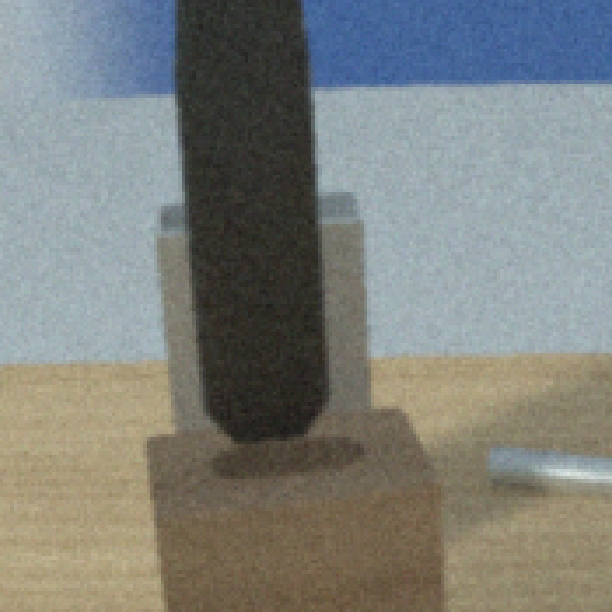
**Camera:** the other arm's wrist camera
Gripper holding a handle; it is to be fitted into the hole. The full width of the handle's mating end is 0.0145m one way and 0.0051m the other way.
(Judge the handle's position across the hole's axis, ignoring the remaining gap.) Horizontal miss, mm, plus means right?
-1.7 mm

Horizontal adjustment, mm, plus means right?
1.7 mm
